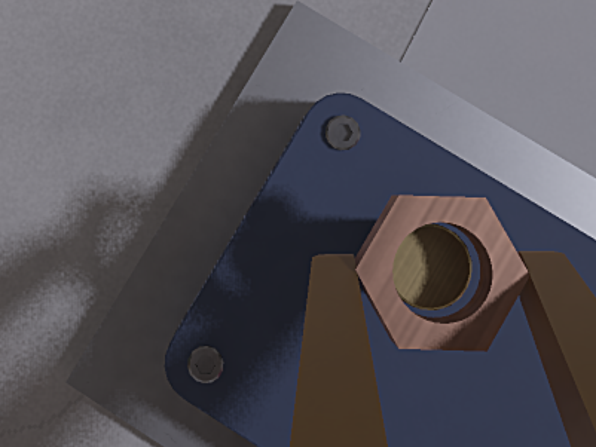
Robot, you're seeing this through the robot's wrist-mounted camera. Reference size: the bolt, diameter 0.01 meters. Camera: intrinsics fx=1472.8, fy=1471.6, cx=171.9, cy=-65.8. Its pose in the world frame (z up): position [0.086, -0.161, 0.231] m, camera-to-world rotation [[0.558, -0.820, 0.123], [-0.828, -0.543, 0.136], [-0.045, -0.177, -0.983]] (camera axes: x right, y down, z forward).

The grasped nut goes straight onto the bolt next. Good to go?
Yes. It's lined up and straight, so slide it straight on.
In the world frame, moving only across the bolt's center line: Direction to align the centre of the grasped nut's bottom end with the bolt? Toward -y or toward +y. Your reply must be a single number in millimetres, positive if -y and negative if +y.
-0.2
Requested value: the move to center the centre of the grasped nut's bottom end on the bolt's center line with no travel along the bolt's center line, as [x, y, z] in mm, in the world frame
[0.0, 0.2, 0.0]
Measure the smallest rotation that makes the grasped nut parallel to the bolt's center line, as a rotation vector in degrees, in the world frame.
[0, 0, 0]
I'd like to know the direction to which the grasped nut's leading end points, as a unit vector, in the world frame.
[0.00, 0.00, -1.00]
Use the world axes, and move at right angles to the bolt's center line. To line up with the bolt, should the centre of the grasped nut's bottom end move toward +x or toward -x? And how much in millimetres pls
0.0 mm
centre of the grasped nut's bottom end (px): [432, 268]
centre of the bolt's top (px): [429, 266]
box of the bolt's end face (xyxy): [387, 224, 471, 310]
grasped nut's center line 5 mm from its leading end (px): [438, 271]
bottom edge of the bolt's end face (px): [430, 310]
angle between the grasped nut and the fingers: 26.4°
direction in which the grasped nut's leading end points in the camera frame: [0.05, 0.18, 0.98]
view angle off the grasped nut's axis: 7.4°
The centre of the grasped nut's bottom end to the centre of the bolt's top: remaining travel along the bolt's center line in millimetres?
Can't tell exactly from nearly end-on: about 0 to 13 mm. A side view would settle it.
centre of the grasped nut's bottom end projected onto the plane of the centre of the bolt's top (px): [430, 268]
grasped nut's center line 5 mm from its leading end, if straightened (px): [438, 271]
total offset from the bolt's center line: 0.2 mm
